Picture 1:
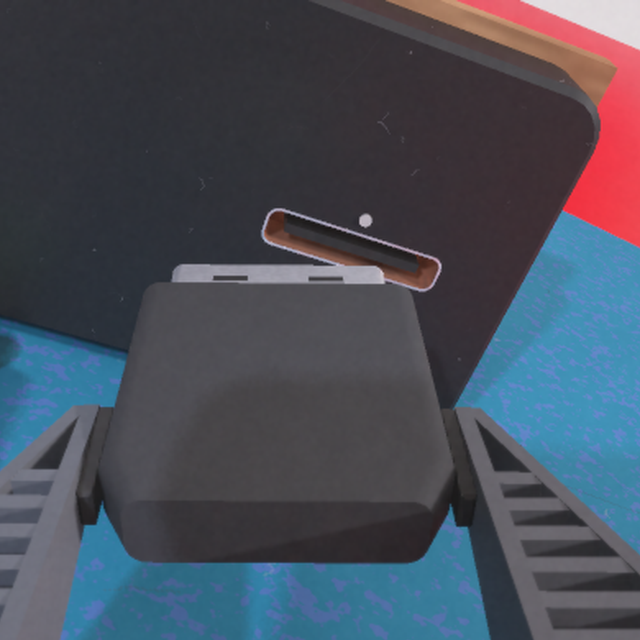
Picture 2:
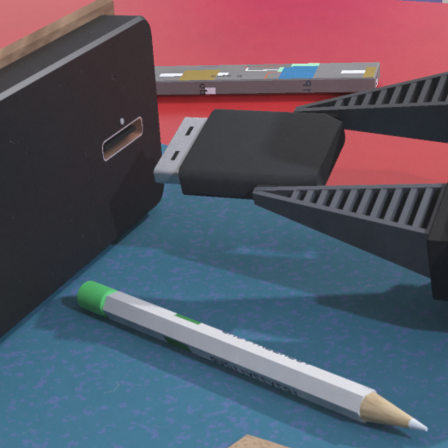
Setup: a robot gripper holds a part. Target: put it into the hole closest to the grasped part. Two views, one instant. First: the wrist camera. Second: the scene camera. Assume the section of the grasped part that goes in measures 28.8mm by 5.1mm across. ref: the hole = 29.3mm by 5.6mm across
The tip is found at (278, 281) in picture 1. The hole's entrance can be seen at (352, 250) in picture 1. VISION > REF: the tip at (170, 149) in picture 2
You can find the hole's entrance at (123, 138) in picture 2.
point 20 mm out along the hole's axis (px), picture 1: (361, 310)
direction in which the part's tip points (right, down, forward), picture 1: [0.00, -0.59, 0.80]
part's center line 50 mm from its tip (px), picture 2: (328, 158)
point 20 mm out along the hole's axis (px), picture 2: (180, 141)
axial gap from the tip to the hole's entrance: 23 mm
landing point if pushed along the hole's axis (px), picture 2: (104, 145)
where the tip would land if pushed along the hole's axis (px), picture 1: (278, 215)

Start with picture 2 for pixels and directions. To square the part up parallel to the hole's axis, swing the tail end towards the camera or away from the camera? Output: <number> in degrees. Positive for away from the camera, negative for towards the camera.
0

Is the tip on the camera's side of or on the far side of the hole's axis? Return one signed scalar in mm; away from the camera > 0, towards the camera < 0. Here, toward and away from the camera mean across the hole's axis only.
-13

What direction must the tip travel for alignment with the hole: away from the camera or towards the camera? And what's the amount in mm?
away, 13 mm

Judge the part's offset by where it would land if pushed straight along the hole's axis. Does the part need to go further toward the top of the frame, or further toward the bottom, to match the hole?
Further toward the top

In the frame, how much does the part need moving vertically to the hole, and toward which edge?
3 mm, toward the top edge

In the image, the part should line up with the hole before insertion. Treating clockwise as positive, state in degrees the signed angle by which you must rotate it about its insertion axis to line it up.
+18°

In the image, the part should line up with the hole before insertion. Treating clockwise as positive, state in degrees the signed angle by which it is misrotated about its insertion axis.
-18°
